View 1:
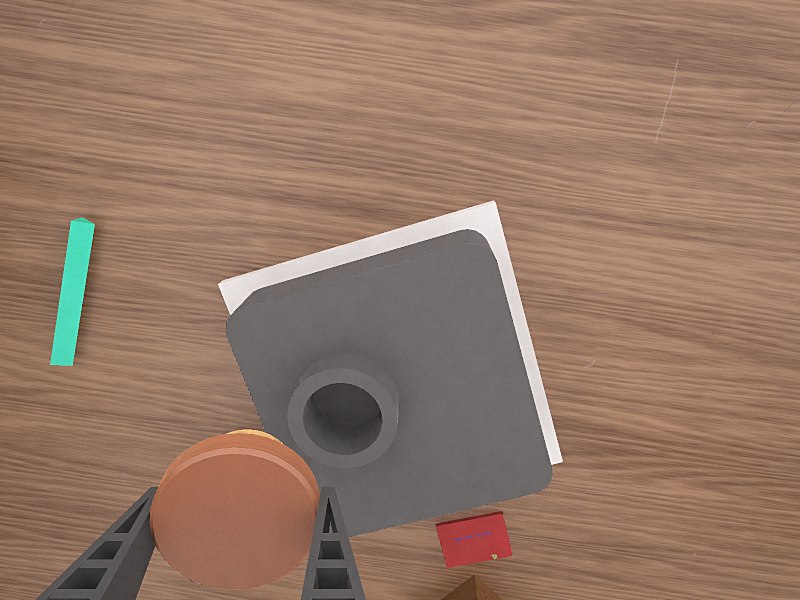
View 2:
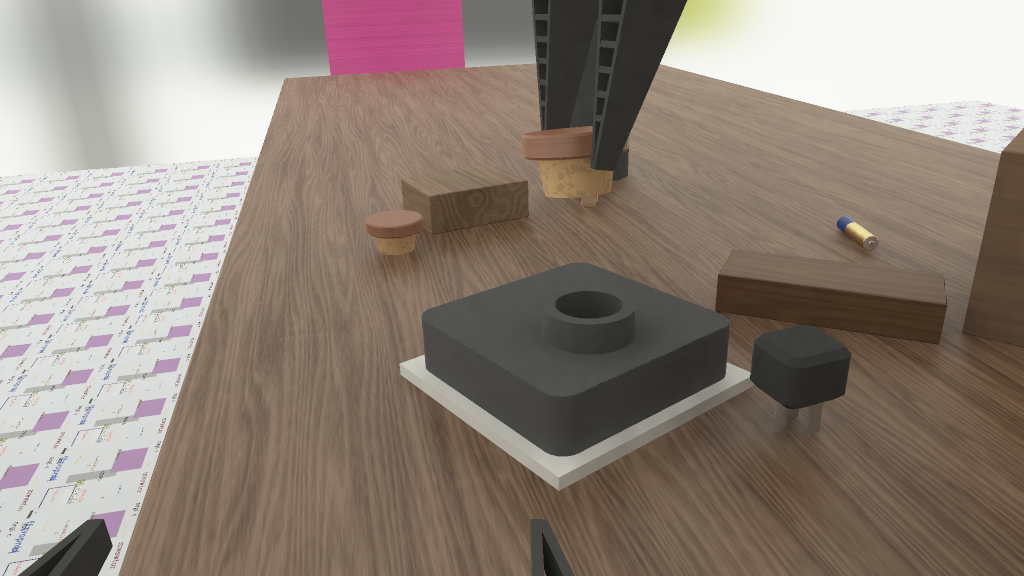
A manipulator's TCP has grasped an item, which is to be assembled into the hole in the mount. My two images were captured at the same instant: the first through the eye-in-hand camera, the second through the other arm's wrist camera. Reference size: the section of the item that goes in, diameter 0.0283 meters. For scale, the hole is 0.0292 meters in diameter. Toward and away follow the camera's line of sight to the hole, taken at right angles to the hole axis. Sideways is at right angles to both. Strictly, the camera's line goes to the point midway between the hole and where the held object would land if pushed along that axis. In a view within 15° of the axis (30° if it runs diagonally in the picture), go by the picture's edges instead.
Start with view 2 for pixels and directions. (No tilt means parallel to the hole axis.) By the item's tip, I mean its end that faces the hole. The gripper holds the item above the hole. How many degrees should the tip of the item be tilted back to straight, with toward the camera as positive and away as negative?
-8°
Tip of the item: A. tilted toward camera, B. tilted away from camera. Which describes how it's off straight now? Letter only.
A
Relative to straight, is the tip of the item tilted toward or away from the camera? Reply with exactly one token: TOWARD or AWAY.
TOWARD
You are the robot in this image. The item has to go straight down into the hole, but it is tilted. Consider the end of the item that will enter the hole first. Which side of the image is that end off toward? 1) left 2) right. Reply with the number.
2
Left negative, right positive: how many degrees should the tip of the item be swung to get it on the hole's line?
-4°
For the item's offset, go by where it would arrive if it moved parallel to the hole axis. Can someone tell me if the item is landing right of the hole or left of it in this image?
It's landing left of it.
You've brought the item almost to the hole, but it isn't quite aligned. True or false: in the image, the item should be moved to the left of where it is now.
False
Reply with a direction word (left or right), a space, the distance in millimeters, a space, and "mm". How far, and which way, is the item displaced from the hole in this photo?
left 4.5 mm
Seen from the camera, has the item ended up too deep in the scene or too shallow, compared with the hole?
Too shallow
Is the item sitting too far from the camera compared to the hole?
No
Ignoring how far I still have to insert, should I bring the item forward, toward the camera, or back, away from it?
I should bring it back.
